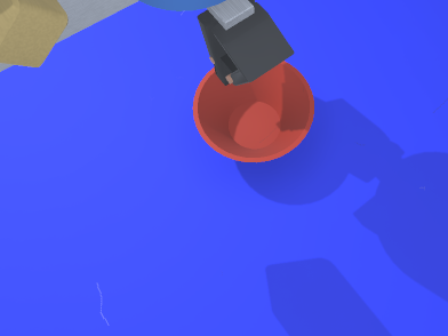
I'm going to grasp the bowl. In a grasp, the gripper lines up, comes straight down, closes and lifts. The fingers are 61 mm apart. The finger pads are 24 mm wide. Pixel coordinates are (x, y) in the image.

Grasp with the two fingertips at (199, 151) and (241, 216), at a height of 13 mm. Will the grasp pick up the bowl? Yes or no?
No
